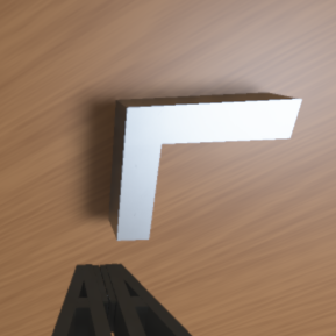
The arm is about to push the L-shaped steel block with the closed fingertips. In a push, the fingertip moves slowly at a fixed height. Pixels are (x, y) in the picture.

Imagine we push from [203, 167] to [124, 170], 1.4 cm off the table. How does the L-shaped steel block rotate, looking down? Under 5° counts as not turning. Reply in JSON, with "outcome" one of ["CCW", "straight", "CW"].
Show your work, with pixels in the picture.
In the picture, it goes mostly left.
The center of mass is at [169, 147].
The push's line passes below the center of mass.
Pushing left, below the center of mass, turns it clockwise.
Answer: {"outcome": "CW"}
